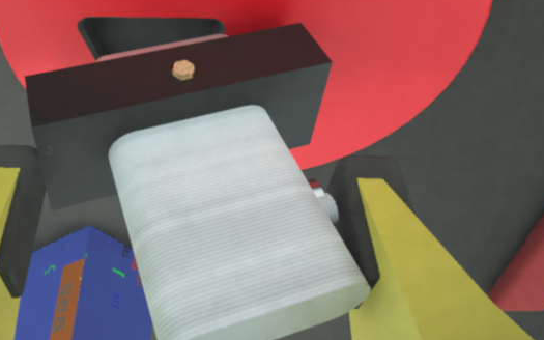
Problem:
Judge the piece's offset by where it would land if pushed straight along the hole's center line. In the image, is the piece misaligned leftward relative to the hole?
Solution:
No

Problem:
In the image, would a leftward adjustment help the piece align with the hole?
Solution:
Yes

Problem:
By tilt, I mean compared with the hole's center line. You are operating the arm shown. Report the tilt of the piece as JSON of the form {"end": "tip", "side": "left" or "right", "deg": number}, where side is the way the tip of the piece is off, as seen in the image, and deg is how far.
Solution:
{"end": "tip", "side": "left", "deg": 19}

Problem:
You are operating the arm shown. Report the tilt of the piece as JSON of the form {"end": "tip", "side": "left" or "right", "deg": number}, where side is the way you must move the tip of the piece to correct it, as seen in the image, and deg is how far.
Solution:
{"end": "tip", "side": "right", "deg": 19}

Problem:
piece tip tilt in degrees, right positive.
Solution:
-19

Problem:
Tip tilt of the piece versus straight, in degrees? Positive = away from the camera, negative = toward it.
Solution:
+2°
